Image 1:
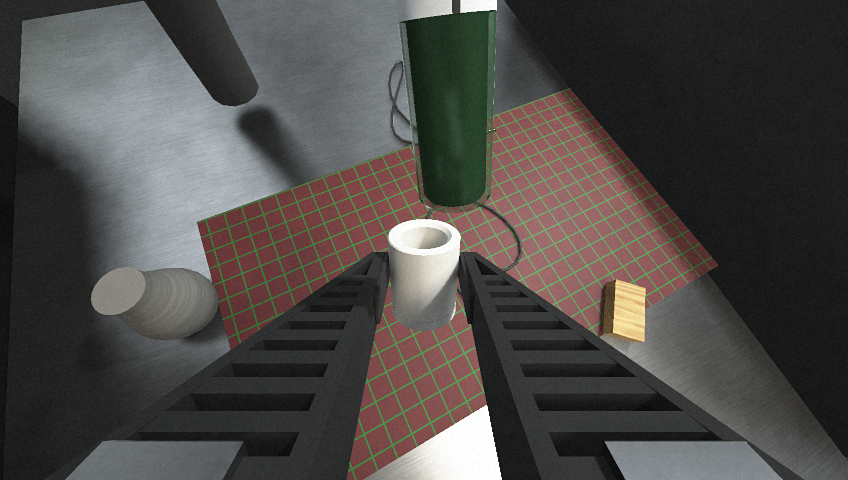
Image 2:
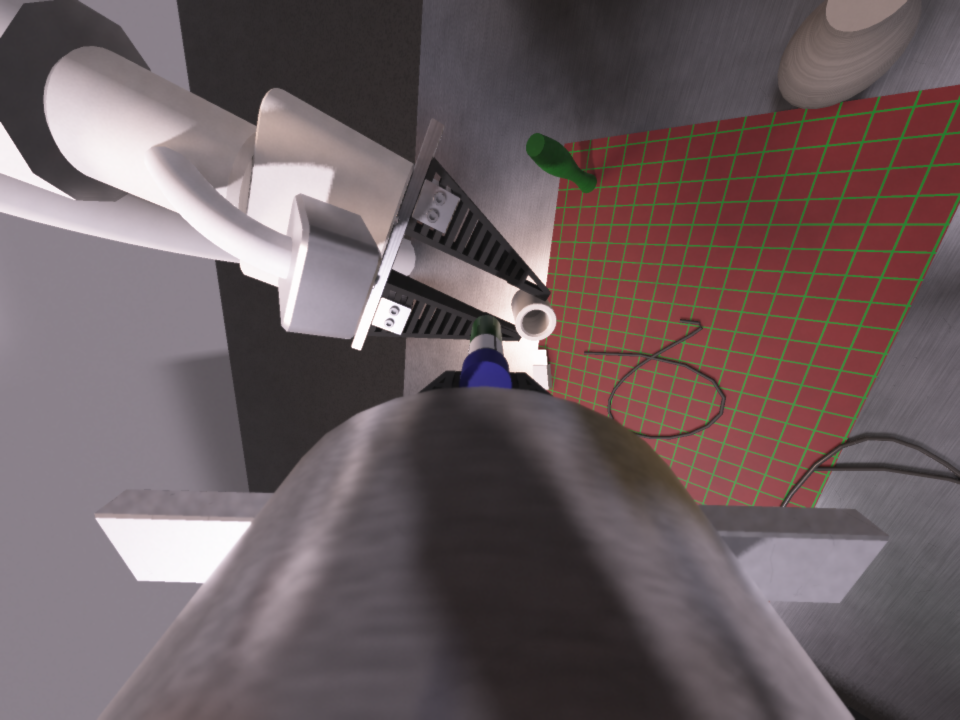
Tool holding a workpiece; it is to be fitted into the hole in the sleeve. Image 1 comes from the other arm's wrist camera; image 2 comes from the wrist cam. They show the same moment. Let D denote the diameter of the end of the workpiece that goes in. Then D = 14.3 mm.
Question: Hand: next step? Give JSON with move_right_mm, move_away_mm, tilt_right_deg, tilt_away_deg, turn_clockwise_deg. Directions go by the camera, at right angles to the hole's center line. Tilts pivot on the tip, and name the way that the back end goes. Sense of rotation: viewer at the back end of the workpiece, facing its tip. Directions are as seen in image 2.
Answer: {"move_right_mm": 26.5, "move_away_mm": 14.9, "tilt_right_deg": 0, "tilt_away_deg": 7, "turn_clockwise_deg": 0}
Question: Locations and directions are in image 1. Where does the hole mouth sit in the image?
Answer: (424, 234)
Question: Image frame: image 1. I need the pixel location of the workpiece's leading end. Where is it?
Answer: (454, 197)
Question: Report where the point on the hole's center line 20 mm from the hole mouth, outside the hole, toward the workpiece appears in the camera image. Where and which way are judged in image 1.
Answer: (424, 175)
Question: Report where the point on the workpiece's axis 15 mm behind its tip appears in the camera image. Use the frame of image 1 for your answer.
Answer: (451, 119)
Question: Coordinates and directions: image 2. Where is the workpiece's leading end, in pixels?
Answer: (486, 328)
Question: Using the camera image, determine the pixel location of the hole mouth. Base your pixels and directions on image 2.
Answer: (536, 323)
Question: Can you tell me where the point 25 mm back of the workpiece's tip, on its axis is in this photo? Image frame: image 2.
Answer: (486, 346)
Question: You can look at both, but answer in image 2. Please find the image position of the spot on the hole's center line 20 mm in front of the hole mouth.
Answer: (541, 338)
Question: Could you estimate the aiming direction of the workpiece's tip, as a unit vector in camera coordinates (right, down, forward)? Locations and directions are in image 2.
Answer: [0.02, -0.41, 0.91]
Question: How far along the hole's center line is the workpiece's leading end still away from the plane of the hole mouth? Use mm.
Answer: 25 mm
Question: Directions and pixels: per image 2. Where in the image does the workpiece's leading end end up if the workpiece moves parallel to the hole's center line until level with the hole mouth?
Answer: (485, 309)
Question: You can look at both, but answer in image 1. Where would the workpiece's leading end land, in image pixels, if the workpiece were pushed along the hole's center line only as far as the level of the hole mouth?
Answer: (449, 293)
